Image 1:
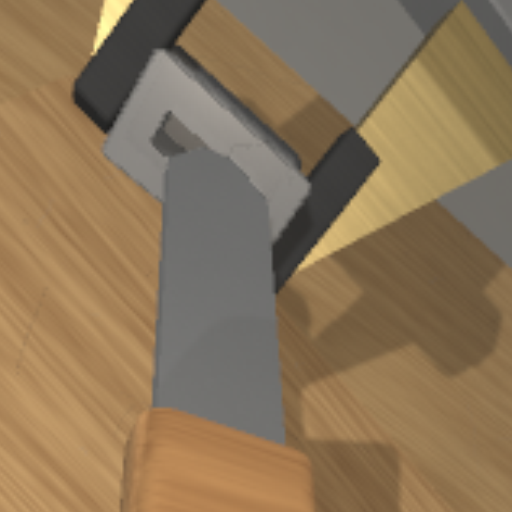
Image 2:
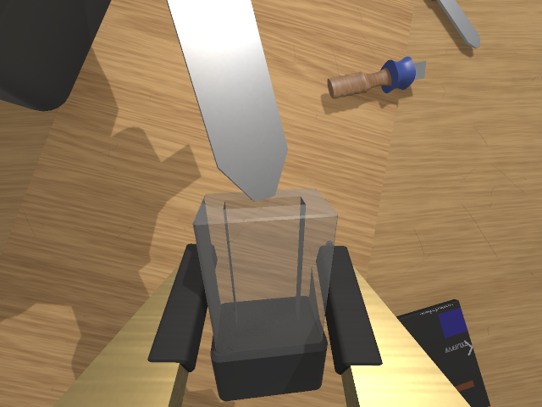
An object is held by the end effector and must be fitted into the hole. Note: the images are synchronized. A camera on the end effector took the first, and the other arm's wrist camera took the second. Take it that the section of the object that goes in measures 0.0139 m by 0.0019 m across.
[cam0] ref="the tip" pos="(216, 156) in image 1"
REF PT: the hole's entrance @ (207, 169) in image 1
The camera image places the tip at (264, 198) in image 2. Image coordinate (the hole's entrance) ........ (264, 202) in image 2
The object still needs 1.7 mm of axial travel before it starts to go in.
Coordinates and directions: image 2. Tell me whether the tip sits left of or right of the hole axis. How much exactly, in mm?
0 mm
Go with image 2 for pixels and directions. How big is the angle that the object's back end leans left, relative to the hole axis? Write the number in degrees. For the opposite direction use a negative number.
+14
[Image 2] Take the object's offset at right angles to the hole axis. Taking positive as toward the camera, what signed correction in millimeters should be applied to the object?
-2 mm
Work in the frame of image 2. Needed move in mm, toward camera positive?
-2 mm
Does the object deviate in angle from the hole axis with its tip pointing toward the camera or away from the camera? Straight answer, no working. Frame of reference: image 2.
Toward
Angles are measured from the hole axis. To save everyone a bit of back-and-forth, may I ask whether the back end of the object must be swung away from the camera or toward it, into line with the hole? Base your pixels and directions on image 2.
Toward
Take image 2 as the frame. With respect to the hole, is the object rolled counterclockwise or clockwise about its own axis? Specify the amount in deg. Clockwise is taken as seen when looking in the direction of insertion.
Counterclockwise, 14 degrees
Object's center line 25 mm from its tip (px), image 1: (217, 259)
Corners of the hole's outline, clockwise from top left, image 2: (224, 200), (300, 196), (305, 204), (223, 209)
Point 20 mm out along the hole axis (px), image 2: (261, 94)
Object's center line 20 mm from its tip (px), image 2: (235, 93)
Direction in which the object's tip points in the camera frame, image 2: [0.26, 0.95, 0.15]
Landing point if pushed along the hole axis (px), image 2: (264, 206)
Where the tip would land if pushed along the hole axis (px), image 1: (216, 155)
